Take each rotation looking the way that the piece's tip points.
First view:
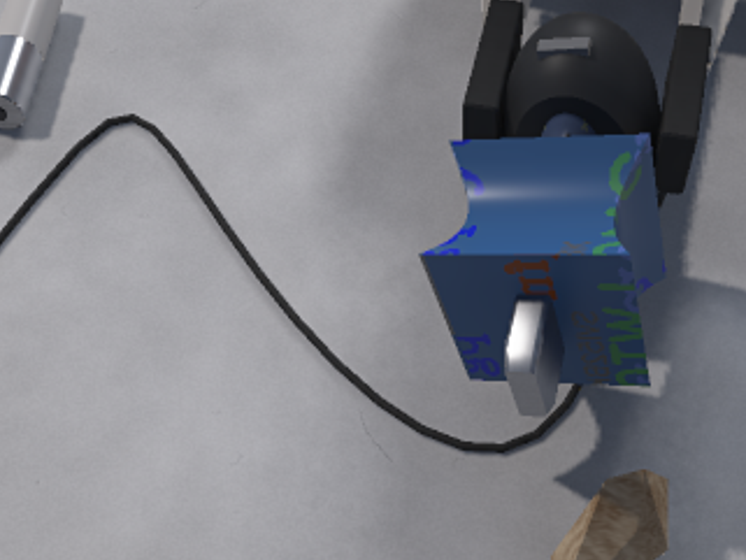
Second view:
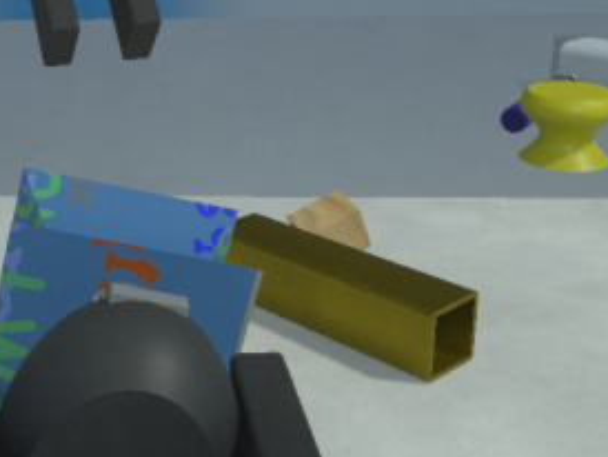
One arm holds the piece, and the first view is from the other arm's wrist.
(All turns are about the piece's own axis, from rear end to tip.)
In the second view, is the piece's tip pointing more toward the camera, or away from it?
Away
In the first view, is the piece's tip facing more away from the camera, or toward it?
Toward
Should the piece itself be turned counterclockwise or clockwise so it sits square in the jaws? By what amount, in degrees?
Counterclockwise, 14 degrees
